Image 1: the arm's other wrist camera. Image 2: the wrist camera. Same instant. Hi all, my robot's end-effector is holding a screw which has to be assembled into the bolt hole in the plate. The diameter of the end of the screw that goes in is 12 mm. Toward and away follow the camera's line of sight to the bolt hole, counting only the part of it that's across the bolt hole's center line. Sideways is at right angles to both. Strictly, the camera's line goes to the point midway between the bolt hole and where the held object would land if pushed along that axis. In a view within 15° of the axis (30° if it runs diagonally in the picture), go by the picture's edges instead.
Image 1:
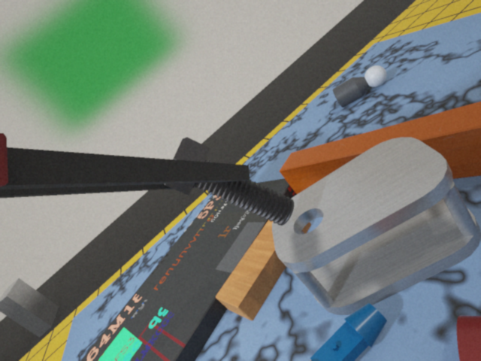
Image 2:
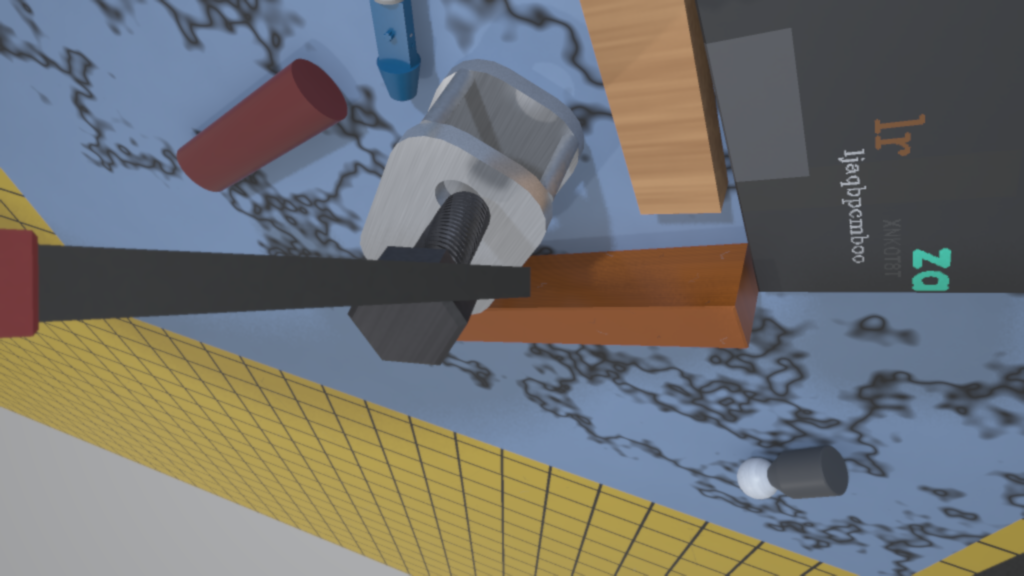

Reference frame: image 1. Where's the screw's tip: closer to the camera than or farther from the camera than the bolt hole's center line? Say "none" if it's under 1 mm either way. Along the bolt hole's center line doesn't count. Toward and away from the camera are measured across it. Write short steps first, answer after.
Image 1: leading end at [286, 212], bolt hole at [308, 220]
Image 2: leading end at [466, 213], bolt hole at [459, 201]
Let g be the gap along the axis, d the offset away from image 1's camera, and s the offset to the right in image 1
s ≈ -4.5 mm
In image 1 it looks 7.6 mm out along the axis: 0.83 g + 0.56 d + 0.01 s = 7.6
In image 2 it looks 2.8 mm across the axis (right is positive): 0.97 d + 0.22 s = 2.8
Solving: g = 6.6 mm, d = 3.9 mm
Final answer: Farther
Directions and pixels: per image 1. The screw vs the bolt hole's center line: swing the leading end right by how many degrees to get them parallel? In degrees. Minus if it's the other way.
-25
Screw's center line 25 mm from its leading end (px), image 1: [230, 187]
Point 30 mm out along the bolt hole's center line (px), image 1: [264, 165]
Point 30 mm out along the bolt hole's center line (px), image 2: [406, 291]
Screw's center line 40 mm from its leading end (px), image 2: [419, 296]
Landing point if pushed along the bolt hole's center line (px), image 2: [476, 195]
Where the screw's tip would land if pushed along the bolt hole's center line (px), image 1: [295, 223]
